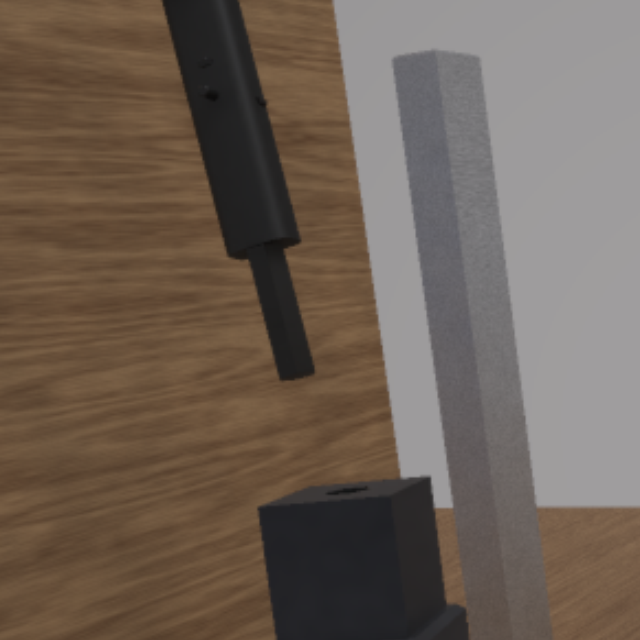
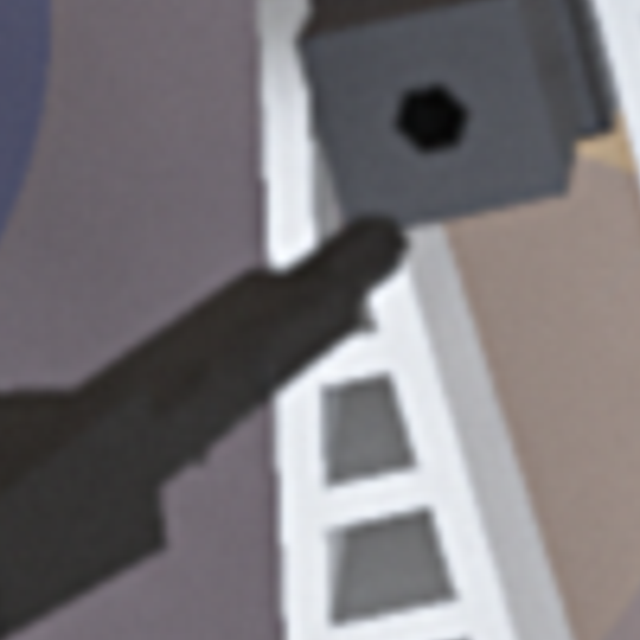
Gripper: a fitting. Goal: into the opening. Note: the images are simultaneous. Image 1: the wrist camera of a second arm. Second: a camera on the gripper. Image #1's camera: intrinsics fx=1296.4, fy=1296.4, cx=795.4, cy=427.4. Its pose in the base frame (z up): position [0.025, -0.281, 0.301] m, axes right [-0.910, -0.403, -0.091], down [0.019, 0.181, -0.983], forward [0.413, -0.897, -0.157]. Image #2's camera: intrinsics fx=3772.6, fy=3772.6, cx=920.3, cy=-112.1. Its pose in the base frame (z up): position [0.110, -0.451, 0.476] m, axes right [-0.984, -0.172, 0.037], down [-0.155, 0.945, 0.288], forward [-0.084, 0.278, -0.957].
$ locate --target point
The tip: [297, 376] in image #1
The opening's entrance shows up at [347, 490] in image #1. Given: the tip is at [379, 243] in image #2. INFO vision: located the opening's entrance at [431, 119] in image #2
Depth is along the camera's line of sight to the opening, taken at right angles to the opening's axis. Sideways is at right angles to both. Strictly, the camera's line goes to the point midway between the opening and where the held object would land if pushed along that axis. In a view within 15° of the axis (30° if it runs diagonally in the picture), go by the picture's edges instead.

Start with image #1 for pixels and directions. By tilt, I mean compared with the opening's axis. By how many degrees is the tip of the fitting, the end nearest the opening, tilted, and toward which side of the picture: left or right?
6° to the right
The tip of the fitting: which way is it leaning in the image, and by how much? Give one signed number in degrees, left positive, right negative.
-6°
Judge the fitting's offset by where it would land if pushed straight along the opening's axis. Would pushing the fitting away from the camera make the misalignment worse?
No
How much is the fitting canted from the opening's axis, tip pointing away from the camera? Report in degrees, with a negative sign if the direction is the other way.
-12
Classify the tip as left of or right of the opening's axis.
left
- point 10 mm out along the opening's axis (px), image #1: [334, 389]
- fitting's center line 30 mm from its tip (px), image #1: [219, 74]
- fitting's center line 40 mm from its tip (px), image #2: [75, 467]
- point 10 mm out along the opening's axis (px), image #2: [412, 177]
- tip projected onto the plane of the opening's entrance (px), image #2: [403, 172]
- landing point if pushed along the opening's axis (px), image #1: [314, 497]
